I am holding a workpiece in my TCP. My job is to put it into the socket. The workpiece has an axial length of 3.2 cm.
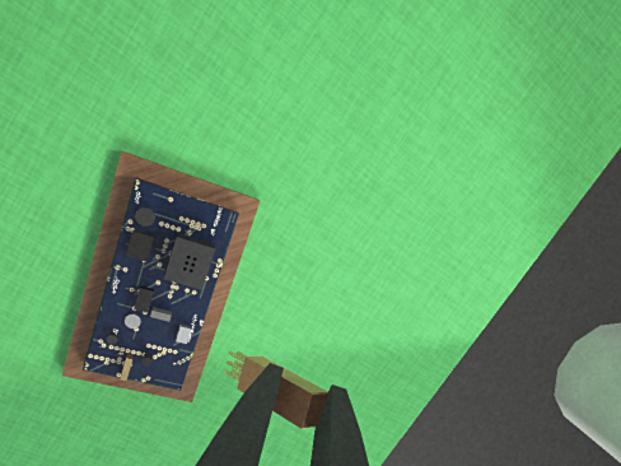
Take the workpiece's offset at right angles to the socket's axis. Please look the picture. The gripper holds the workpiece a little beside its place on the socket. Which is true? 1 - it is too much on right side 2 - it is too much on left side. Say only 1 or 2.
1
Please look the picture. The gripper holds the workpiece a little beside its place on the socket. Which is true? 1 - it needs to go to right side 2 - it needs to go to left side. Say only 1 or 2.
2
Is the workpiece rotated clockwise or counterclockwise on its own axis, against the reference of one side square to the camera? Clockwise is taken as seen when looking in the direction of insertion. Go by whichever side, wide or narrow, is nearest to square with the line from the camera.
Counterclockwise
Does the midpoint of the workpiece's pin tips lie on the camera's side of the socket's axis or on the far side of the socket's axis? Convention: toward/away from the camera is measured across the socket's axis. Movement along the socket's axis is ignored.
Far side
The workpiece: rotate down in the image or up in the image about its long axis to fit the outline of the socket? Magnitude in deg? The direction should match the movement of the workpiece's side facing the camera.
1 degree up
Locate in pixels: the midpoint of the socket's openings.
(189, 264)
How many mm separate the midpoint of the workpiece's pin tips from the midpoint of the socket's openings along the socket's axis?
Can't tell exactly from nearly end-on: roughly 73 to 97 mm. A look from the side would help.
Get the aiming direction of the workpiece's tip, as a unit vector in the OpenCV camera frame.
[-0.73, -0.29, 0.62]
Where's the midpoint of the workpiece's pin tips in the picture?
(231, 361)
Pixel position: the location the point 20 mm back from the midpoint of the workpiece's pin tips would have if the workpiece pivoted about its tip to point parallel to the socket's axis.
(237, 398)
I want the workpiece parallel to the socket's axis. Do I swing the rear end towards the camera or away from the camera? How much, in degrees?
3 degrees towards
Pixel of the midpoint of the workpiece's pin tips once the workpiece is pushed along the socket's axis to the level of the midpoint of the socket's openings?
(216, 273)
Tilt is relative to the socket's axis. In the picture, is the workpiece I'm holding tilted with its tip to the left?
Yes
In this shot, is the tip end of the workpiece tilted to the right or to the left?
It's tilted to the left.
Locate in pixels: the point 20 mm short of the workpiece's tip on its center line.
(281, 390)
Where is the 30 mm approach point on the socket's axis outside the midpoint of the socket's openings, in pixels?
(189, 286)
